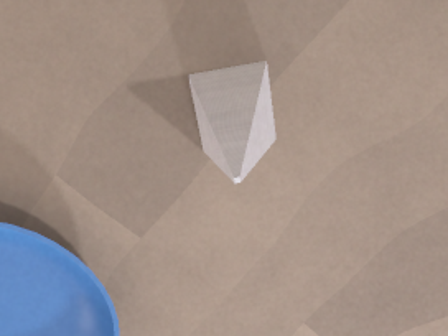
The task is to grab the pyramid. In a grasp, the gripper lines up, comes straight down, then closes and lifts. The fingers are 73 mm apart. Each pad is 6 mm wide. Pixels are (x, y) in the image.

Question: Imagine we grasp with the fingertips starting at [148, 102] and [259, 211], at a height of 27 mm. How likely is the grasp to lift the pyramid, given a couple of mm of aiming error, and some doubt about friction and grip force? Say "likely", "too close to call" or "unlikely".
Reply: unlikely
